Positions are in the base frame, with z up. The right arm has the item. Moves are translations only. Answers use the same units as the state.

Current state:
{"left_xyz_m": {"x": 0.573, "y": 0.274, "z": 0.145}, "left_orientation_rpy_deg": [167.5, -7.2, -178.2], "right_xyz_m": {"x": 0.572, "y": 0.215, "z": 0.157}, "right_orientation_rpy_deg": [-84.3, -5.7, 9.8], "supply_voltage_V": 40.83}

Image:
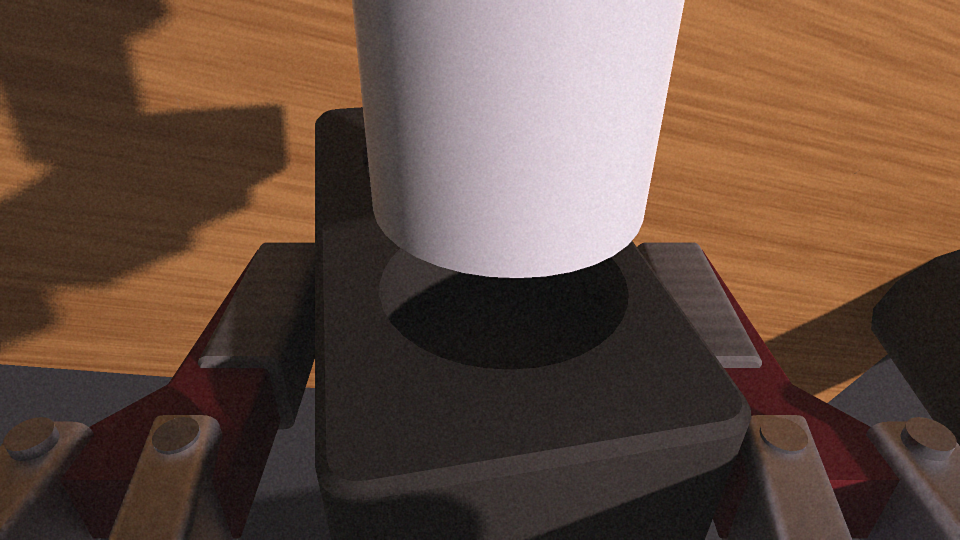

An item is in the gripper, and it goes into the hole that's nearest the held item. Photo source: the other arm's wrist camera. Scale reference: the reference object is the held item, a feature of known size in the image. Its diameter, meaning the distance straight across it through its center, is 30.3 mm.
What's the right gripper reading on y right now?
0.215 m

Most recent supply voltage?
40.83 V
